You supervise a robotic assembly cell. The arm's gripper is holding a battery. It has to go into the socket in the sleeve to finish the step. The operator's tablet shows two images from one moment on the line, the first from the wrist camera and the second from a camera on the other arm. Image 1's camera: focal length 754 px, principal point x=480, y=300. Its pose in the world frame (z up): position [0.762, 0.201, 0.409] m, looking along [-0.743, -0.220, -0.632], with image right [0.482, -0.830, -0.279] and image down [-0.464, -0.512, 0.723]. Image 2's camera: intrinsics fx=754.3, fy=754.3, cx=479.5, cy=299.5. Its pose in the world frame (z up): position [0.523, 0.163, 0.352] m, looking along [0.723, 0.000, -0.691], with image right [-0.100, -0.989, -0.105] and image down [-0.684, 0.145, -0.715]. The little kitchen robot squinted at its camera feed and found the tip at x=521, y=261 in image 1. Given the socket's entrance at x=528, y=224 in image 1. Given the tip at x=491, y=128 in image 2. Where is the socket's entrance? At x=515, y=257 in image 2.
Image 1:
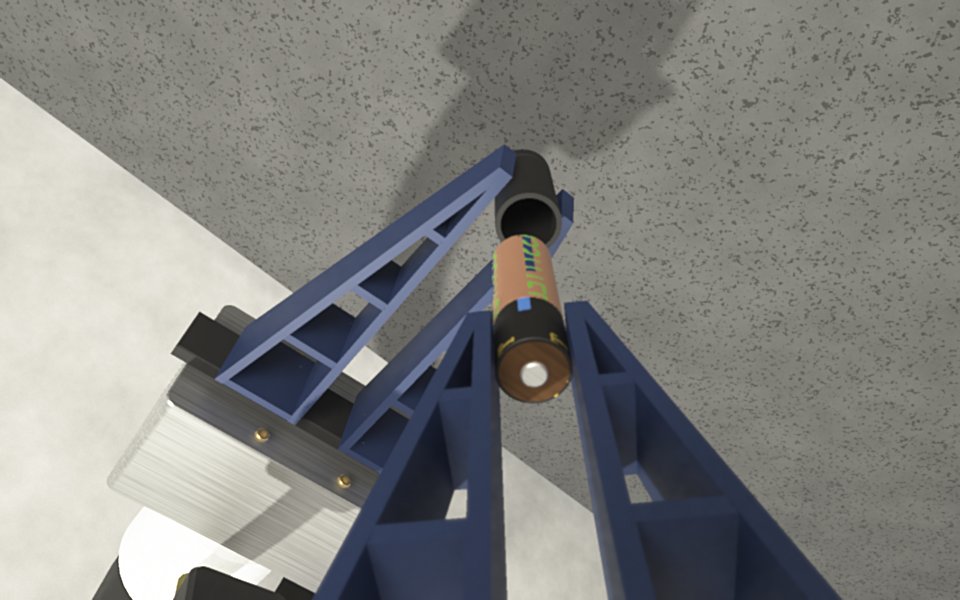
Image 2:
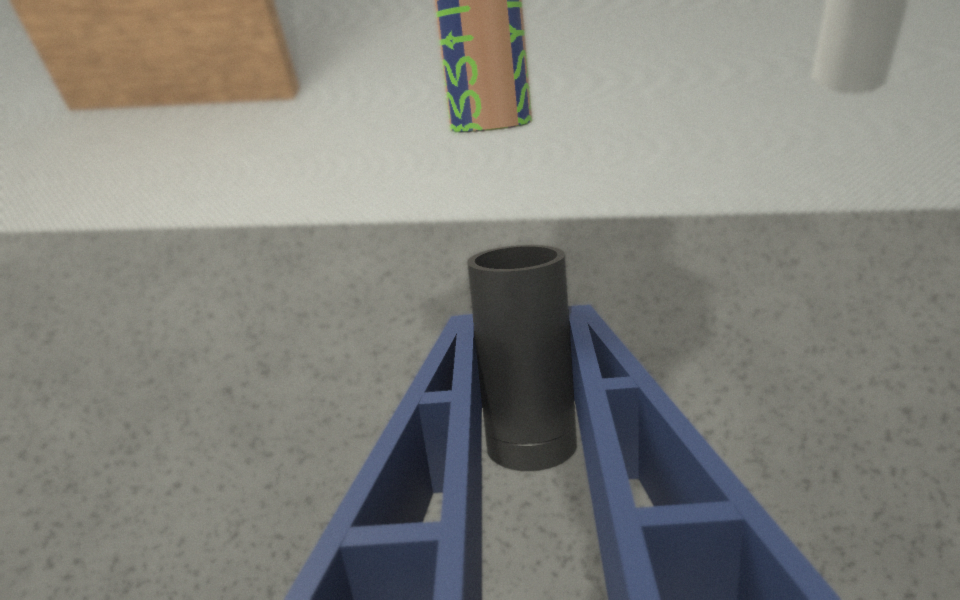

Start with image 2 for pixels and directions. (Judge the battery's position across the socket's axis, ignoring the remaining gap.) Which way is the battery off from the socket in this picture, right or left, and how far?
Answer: Left, 2.3 mm
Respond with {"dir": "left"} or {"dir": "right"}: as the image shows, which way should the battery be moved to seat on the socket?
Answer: {"dir": "right"}
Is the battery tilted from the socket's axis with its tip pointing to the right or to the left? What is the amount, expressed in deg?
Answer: 1° right
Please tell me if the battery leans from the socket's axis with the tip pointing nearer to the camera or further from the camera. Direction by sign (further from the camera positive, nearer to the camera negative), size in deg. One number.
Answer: -1
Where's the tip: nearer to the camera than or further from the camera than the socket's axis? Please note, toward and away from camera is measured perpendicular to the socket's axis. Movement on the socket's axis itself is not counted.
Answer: Nearer
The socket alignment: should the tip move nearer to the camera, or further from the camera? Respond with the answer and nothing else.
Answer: Further
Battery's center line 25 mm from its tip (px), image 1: x=527, y=309
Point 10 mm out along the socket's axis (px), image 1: x=530, y=239
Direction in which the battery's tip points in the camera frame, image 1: [0.00, -0.45, 0.89]
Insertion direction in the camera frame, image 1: [0.01, -0.47, 0.88]
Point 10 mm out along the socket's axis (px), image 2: x=511, y=203
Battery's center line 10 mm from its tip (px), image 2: x=485, y=67
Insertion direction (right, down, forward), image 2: [0.10, 0.95, 0.31]
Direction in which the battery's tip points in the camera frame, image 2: [0.11, 0.95, 0.29]
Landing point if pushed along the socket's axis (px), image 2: x=503, y=260
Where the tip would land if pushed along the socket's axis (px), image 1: x=517, y=224
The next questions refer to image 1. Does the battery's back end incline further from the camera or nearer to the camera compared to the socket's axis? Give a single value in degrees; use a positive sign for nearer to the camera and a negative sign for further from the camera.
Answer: 1
